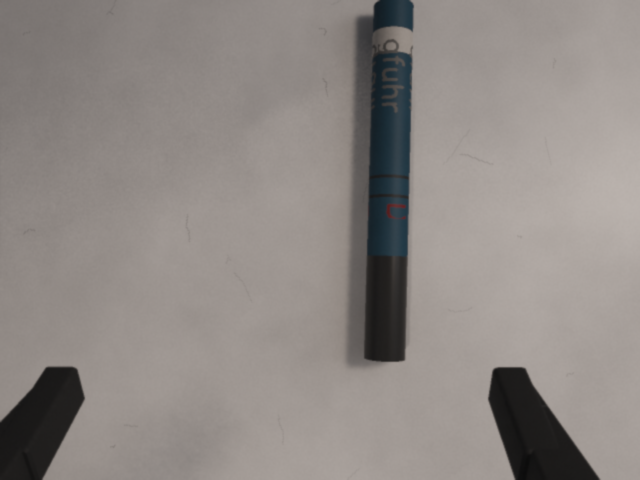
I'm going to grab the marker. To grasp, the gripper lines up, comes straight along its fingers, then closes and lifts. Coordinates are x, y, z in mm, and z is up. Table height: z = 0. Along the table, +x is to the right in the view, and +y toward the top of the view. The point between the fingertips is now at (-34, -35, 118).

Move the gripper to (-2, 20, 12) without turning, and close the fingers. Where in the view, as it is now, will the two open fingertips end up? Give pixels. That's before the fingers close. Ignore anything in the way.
(281, 186) and (497, 185)

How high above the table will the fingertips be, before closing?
12 mm

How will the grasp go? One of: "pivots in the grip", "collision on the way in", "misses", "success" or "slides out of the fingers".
success
